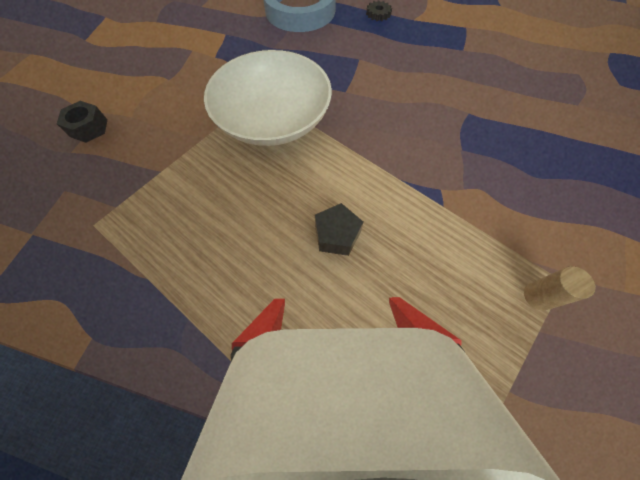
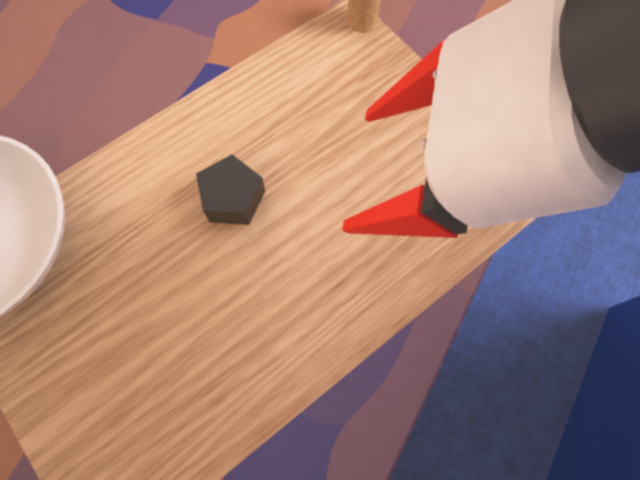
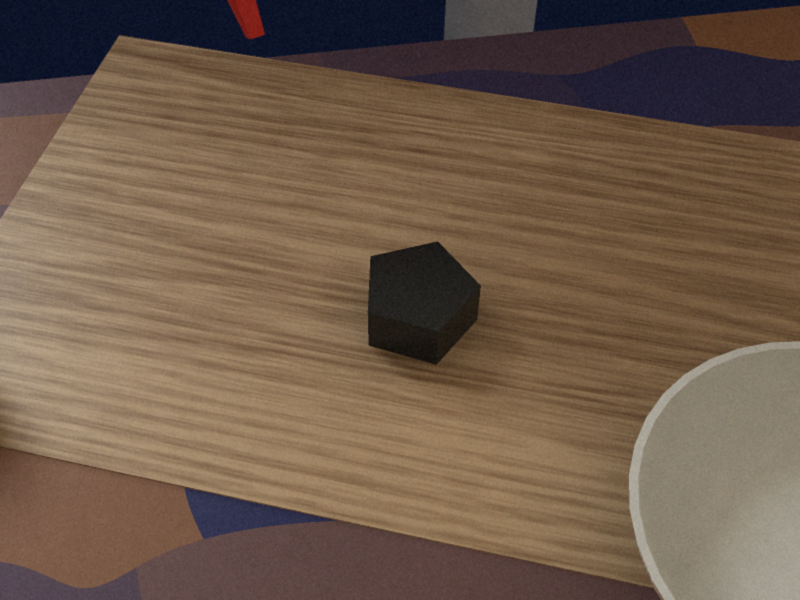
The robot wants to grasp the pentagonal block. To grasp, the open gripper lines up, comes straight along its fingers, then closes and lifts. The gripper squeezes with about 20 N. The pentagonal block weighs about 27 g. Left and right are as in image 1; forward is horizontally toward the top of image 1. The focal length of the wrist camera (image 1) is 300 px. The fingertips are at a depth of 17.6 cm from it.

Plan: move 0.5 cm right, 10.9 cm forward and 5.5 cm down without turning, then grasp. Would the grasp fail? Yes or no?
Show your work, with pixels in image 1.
Open fingertips: (302, 195) and (370, 194)
Their height above the table: 3.5 cm
Way in: clear.
Between the pads: nothing. They close 1.9 cm to the side of it.
Answer: Yes
